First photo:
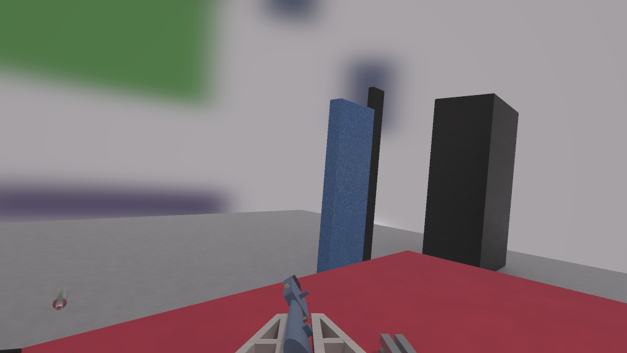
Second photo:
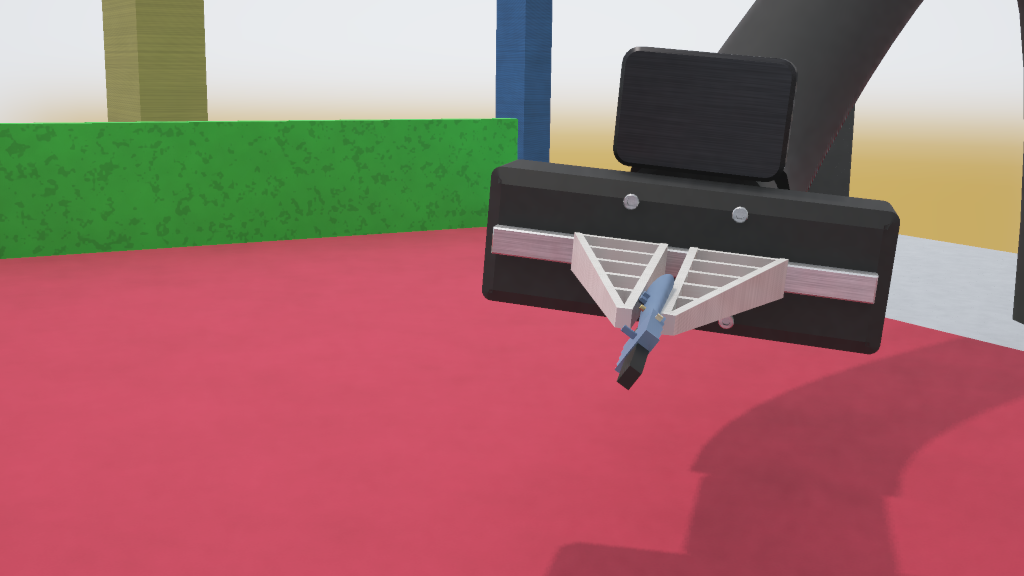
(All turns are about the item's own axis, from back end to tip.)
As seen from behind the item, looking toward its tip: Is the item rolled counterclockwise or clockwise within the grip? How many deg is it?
Counterclockwise, 31°

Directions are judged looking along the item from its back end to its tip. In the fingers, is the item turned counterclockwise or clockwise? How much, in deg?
Counterclockwise, 31°

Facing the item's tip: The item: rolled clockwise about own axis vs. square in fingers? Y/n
Yes

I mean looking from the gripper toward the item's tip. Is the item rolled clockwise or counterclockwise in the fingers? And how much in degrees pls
Counterclockwise, 31°
